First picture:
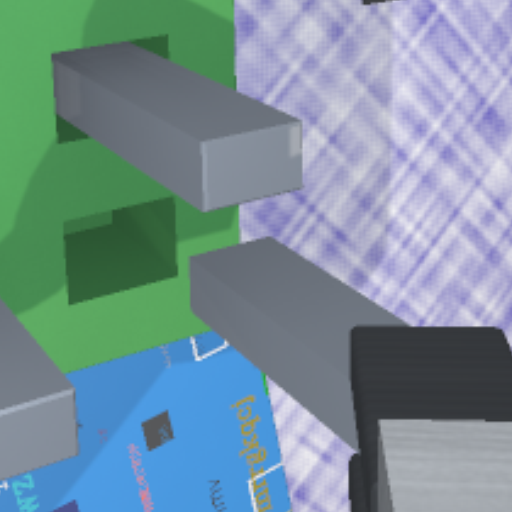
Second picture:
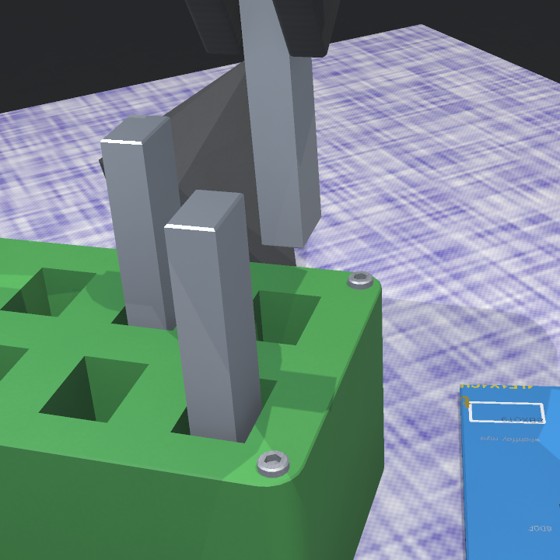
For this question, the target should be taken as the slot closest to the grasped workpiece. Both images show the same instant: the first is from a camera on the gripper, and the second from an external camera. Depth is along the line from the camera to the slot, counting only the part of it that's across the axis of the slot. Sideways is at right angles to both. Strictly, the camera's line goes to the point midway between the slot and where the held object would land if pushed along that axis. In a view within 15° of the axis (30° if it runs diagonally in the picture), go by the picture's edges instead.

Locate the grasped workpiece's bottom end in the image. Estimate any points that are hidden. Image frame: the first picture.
[229, 272]
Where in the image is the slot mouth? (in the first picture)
[122, 249]
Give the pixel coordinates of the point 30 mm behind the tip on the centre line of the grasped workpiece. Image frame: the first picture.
[332, 347]
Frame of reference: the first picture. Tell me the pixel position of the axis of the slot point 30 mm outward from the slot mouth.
[205, 319]
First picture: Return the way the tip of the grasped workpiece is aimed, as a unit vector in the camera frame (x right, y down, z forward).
[-0.44, -0.20, 0.88]
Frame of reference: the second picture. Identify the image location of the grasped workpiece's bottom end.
[292, 232]
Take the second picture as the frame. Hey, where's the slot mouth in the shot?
[276, 316]
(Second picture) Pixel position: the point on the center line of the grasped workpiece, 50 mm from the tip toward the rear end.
[276, 25]
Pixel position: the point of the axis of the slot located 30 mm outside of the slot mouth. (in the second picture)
[268, 201]
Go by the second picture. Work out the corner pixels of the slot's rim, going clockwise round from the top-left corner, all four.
[259, 290], [321, 296], [296, 345], [229, 337]
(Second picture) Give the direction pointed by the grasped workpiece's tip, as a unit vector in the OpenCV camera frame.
[0.07, 0.86, 0.50]
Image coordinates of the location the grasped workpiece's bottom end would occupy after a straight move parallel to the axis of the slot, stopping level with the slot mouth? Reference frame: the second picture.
[296, 290]
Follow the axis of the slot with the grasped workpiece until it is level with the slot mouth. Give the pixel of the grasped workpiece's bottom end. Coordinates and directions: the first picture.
[184, 239]
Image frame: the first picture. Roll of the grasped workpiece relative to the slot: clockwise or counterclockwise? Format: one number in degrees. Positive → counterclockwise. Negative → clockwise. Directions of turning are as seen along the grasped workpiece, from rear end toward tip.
0
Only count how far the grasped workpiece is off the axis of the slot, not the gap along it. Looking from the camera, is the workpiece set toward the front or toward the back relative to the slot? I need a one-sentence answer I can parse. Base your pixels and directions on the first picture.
It is set toward the back.
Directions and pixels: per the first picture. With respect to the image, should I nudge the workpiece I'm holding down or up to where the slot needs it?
down
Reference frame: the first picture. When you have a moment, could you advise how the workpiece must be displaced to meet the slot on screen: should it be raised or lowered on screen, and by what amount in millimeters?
Lowered, 8.4 mm
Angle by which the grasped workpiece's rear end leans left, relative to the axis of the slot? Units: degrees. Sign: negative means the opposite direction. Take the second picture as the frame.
+1
